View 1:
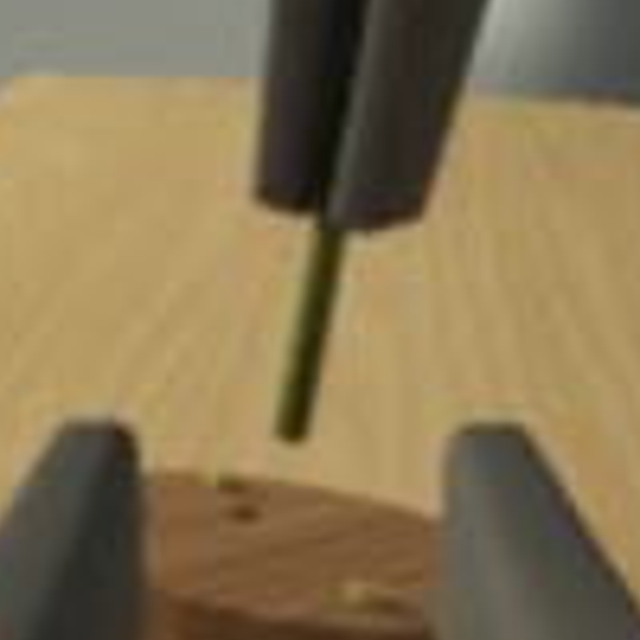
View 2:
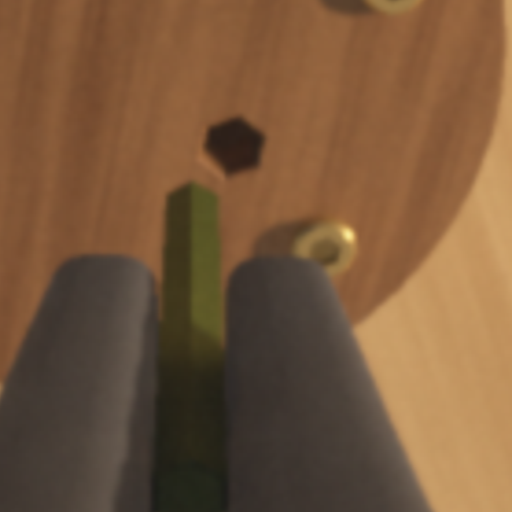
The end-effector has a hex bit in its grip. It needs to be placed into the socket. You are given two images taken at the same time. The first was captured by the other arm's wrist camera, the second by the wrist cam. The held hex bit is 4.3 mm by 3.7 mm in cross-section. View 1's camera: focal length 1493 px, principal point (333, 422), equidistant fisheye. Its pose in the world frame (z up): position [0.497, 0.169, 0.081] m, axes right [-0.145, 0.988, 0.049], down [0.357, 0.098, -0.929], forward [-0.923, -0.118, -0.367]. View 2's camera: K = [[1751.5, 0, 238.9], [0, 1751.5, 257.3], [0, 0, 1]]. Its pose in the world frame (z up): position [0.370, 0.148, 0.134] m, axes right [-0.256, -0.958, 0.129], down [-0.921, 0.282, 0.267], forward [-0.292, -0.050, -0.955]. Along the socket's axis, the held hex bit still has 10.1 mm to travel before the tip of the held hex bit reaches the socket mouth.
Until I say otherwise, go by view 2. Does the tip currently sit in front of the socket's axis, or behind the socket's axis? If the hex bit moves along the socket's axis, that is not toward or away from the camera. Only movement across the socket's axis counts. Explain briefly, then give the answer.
View 2: tip at (191, 207), socket at (232, 147)
View 1: tip at (290, 439), socket at (248, 513)
Let g be the gap along the axis, d the offset away from view 2's camera, and s the offset to the right in view 2
s ≈ -3.6 mm
In view 2 it looks 3.6 mm out along the axis: 0.42 g + 0.91 d + 0.03 s = 3.6
In view 1 it looks 9.4 mm out along the axis: 0.97 g + 0.25 d + 0.06 s = 9.4
Solving: g = 10.1 mm, d = -0.6 mm
So: in front
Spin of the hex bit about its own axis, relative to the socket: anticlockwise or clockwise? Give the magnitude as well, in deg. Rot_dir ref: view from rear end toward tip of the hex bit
anticlockwise, 11 degrees
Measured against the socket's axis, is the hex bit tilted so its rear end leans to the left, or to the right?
left
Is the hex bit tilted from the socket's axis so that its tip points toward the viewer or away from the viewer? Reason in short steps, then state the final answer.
If it were straight, the hex bit would be seen about 27° from end-on
It's seen about 20° from end-on
Its rear end leans 27 - 20 = 7° toward the viewer, so its tip points away from the viewer
So: away
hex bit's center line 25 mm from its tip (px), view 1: (330, 230)
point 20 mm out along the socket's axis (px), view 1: (275, 349)
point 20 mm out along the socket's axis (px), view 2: (256, 273)
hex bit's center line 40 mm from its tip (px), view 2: (189, 489)
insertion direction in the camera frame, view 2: [-0.09, -0.47, 0.88]
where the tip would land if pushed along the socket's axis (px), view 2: (183, 148)
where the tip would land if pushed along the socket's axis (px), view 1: (276, 521)
